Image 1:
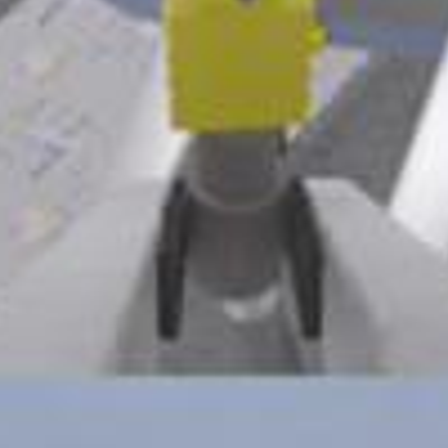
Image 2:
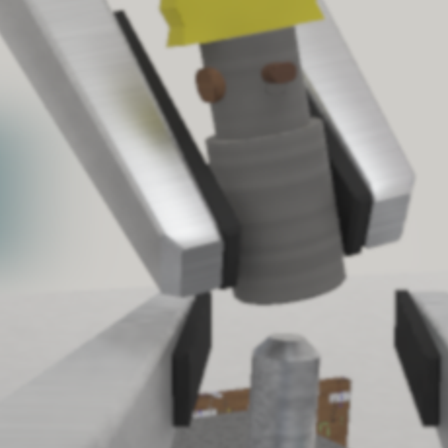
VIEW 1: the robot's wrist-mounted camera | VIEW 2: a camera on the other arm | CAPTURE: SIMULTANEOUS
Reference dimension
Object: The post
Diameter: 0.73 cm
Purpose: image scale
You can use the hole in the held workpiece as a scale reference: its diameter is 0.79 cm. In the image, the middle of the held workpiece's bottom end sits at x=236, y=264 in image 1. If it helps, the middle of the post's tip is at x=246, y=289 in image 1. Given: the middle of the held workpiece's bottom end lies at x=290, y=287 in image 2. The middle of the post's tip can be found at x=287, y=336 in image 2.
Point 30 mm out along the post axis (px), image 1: x=183, y=131
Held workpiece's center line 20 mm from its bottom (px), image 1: x=237, y=154
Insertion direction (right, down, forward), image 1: [0.25, 0.67, 0.70]
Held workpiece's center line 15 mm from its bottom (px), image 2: x=266, y=147
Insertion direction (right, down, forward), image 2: [-0.06, 0.99, 0.14]
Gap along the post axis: 5 mm
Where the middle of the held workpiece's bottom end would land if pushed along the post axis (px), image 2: x=286, y=336
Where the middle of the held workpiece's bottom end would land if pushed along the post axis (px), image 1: x=246, y=289
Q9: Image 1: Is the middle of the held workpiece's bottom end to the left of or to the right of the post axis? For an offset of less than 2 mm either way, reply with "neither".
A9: neither
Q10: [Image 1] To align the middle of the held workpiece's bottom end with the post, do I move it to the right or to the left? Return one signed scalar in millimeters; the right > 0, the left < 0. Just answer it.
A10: 0
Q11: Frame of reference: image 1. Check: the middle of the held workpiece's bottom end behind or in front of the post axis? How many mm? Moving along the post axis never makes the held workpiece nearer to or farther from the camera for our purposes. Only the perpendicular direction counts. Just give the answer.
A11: 0 mm
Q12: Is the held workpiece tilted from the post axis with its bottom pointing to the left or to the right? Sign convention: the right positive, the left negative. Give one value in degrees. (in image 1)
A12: -14
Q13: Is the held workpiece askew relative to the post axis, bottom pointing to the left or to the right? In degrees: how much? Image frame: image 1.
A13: Left, 14°
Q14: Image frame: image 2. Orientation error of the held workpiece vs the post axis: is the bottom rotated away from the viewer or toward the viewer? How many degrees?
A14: Away, 6°
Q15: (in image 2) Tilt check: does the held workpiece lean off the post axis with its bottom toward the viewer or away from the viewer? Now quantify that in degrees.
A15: Away, 6°
